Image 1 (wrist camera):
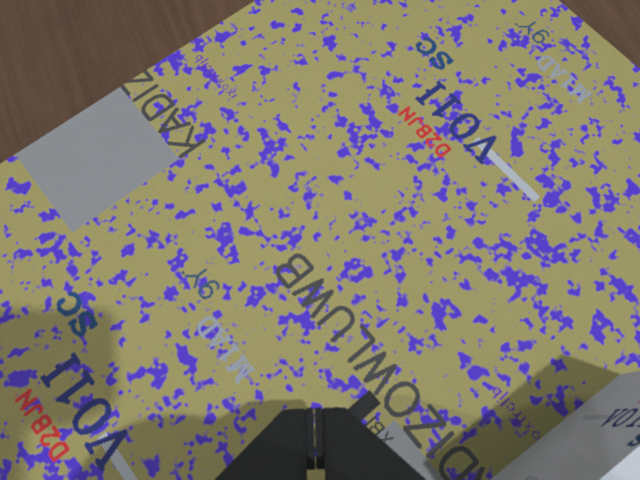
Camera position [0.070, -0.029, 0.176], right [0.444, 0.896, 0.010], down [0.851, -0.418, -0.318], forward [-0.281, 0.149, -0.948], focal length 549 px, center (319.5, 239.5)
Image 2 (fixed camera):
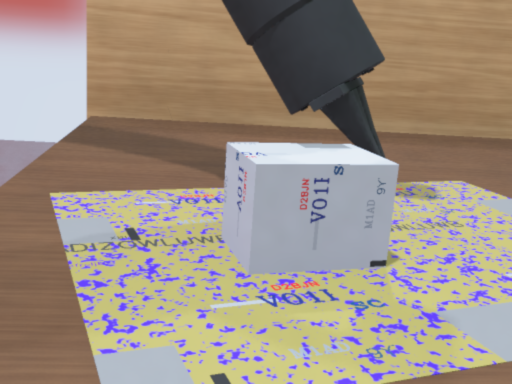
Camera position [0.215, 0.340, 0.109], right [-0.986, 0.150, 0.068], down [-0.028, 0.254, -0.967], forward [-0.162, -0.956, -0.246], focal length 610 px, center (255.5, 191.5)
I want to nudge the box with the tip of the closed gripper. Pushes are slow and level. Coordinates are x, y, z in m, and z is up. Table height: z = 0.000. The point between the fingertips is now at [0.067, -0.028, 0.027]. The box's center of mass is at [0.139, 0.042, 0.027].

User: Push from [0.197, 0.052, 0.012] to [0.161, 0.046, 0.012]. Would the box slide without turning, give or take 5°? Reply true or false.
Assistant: true
